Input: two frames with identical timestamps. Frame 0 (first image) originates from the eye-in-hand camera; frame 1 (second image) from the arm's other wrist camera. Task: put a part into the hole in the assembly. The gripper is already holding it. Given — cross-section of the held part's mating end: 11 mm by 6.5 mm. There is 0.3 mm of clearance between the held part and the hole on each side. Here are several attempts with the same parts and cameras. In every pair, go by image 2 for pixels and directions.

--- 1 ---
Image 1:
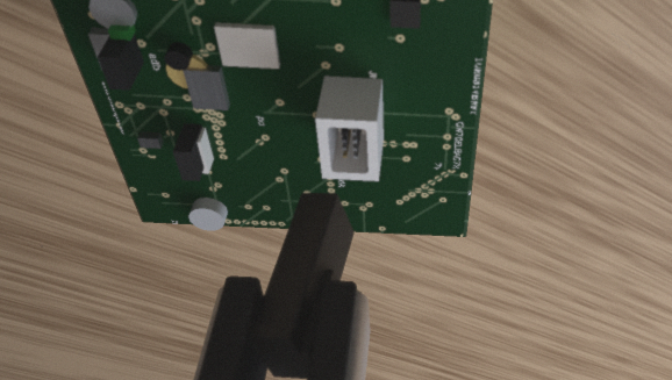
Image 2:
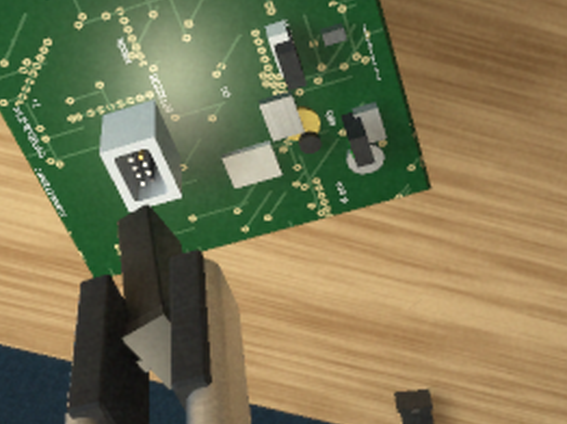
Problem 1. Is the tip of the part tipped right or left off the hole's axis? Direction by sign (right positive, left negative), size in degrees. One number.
-5.7
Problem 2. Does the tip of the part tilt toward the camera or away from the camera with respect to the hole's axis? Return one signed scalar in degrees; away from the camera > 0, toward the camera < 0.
5.5
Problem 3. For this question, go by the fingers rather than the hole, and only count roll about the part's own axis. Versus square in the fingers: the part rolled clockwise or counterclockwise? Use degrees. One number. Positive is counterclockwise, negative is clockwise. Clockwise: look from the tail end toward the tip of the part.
12.7
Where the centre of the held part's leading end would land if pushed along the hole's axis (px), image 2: [150, 174]

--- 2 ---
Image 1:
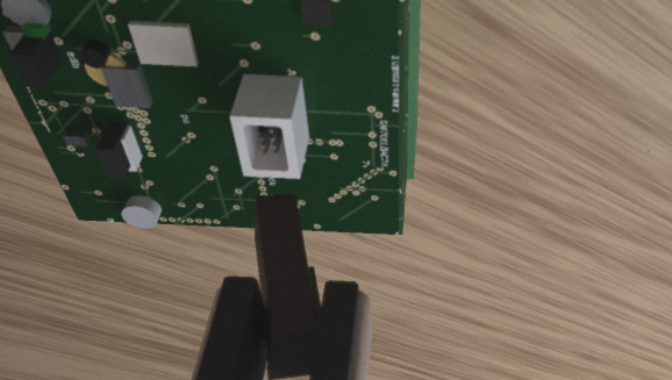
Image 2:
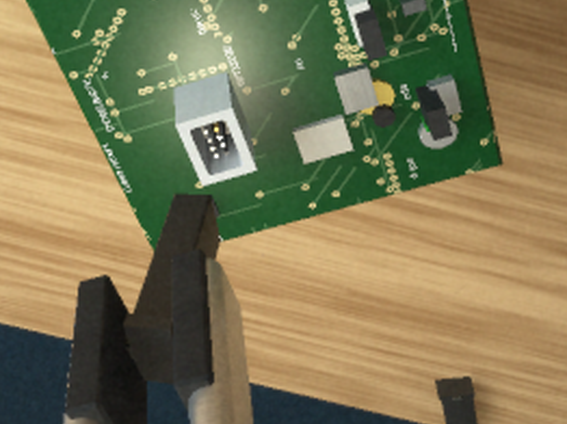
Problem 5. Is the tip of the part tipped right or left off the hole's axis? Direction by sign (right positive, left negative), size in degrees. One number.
15.6
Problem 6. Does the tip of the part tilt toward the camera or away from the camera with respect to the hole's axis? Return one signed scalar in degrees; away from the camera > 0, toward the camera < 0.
-3.8
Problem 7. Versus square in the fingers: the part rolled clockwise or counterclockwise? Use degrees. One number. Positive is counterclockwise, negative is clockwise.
-9.7
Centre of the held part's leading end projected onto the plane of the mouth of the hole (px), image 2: [194, 156]

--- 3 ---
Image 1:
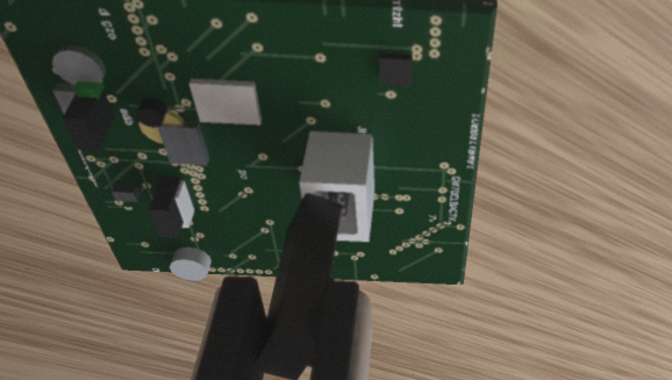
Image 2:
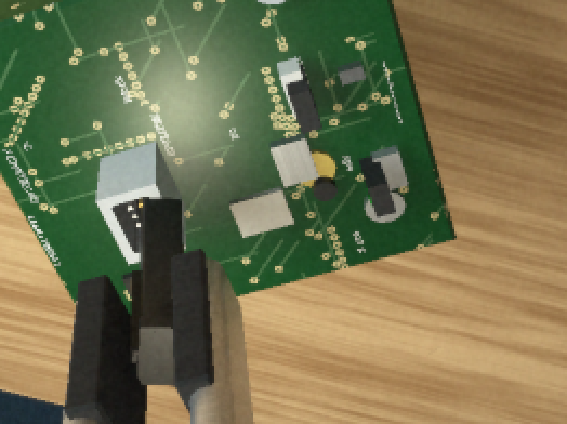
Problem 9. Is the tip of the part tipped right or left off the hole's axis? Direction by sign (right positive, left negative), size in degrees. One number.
-1.3
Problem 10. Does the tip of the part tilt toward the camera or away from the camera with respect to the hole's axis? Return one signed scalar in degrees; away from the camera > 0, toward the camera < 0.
-2.8
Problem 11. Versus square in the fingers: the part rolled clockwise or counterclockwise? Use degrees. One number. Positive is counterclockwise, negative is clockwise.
-23.4
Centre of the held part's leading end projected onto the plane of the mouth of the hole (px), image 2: [160, 218]
